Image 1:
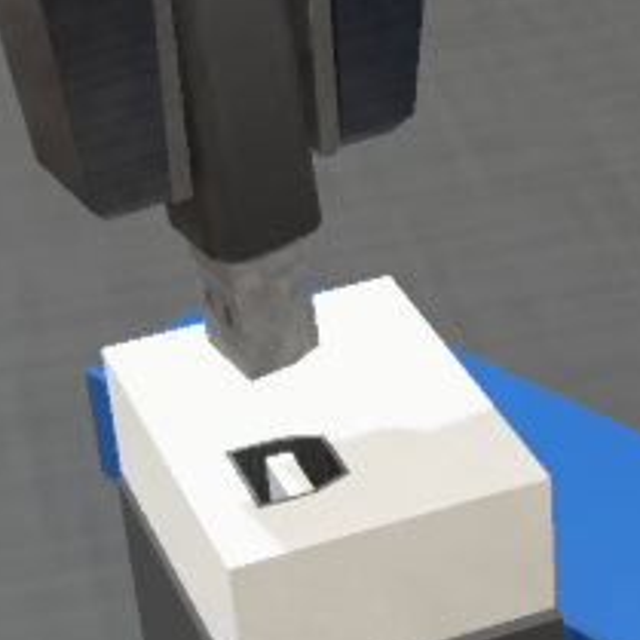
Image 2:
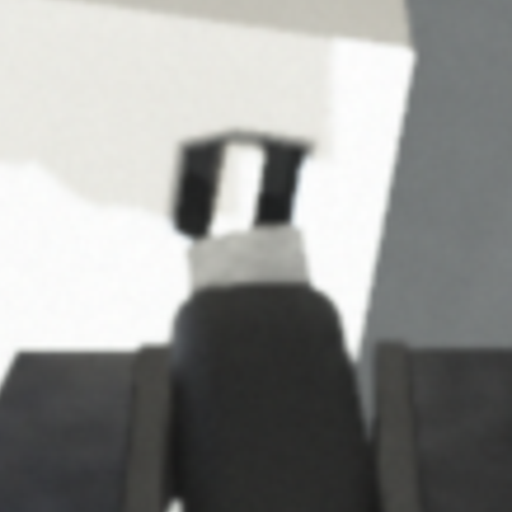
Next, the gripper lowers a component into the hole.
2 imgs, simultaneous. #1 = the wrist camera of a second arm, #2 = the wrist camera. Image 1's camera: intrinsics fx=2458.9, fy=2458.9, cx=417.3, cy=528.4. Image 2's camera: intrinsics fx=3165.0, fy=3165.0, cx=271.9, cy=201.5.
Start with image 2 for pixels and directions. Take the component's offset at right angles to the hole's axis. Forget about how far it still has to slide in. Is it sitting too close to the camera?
No

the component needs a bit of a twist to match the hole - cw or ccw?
cw

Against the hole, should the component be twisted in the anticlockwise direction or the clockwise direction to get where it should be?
clockwise

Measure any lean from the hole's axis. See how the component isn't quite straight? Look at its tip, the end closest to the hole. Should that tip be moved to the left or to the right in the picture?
Right
